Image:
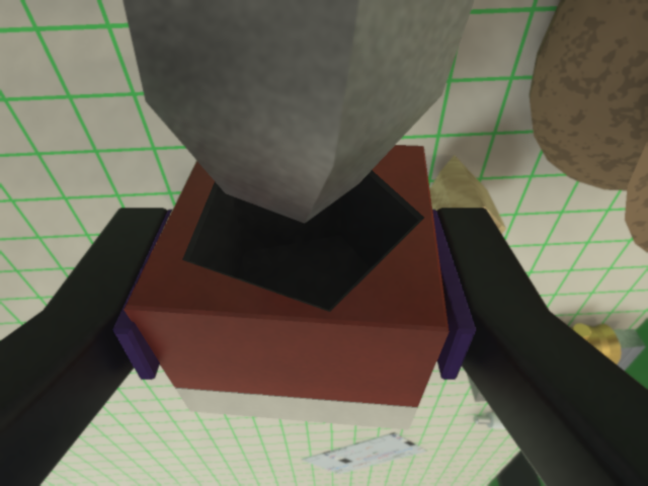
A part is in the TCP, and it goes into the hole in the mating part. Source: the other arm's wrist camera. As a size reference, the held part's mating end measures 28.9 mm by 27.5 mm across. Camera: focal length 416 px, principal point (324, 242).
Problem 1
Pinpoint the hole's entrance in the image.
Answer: (301, 211)
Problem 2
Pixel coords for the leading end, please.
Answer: (290, 174)
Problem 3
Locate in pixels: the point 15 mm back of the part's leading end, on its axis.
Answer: (298, 55)
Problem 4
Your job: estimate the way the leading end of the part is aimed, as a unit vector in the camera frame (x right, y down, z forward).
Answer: [-0.11, 0.67, 0.74]
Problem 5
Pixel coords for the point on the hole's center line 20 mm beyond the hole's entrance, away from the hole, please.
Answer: (292, 84)
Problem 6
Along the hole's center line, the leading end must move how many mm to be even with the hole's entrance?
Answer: 10.2 mm
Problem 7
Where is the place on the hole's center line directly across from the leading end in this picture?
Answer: (297, 154)
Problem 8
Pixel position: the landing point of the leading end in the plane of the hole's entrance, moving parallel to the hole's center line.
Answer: (295, 230)
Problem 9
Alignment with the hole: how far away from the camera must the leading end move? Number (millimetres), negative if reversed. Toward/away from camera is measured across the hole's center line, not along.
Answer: +4.1
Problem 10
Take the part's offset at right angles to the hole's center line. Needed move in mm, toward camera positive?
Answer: -4.1 mm
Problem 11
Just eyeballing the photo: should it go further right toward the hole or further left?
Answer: It should go further right.
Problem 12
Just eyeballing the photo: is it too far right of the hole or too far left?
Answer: It's too far left.
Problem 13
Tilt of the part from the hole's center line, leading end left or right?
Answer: left
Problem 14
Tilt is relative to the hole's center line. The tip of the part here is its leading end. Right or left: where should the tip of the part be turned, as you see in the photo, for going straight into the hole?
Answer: right
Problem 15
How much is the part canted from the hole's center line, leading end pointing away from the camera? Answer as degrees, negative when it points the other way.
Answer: +1
